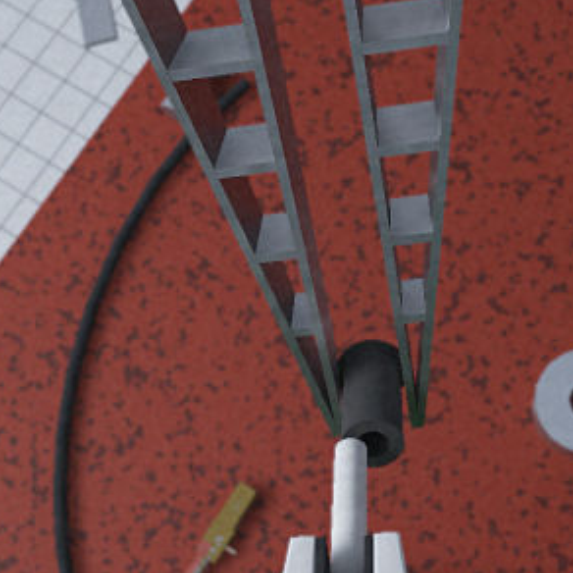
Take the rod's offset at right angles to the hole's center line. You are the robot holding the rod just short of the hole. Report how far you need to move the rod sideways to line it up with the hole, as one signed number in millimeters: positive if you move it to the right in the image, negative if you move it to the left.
+3.8 mm
